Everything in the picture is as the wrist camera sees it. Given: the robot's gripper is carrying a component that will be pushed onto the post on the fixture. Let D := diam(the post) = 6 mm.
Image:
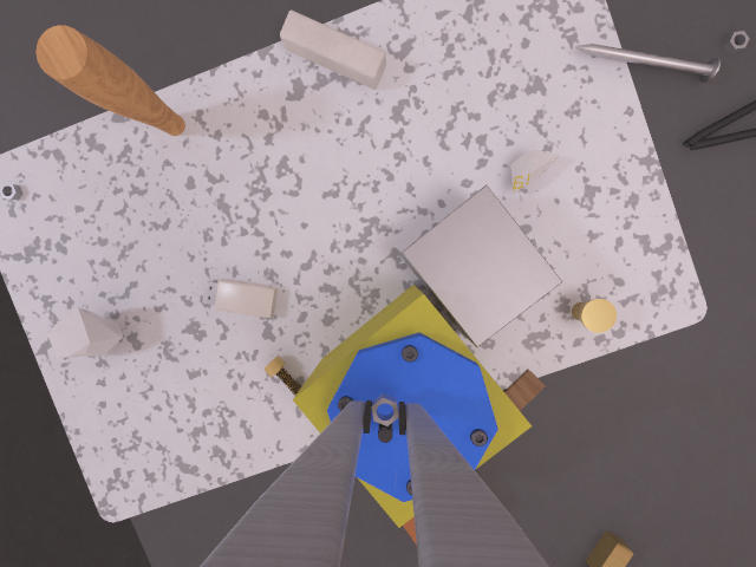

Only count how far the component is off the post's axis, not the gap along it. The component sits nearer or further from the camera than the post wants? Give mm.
Nearer, 11.7 mm.
